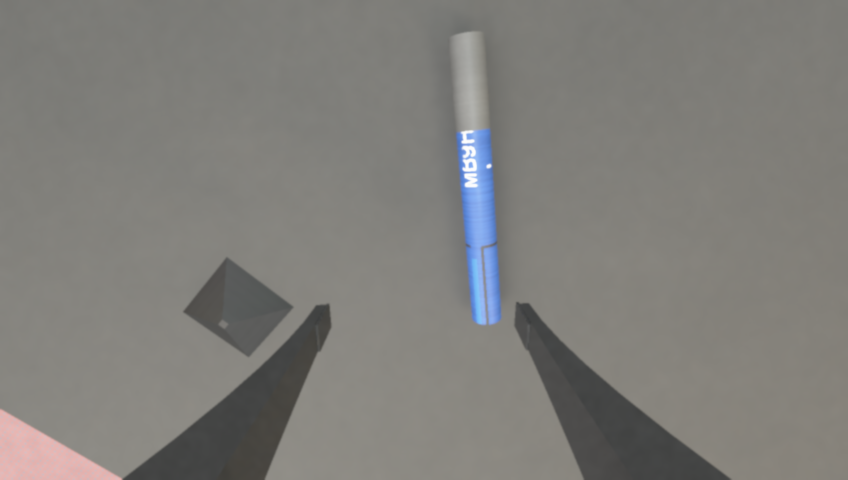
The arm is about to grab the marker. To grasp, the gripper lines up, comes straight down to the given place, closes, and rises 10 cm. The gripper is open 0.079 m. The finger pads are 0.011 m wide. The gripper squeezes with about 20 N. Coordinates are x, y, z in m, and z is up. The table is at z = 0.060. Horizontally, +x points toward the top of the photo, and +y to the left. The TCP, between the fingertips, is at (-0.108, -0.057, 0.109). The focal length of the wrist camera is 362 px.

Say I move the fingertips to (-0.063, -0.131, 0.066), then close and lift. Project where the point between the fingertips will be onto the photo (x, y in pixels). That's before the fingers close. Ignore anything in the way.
(567, 192)

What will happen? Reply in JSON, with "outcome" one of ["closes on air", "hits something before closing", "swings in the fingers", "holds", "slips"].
{"outcome": "hits something before closing"}

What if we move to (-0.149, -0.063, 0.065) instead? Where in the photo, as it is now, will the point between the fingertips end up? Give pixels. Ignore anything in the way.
(432, 340)

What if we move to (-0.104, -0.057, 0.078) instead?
(422, 277)

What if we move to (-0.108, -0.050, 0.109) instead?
(406, 314)

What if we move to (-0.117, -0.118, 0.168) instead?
(640, 445)
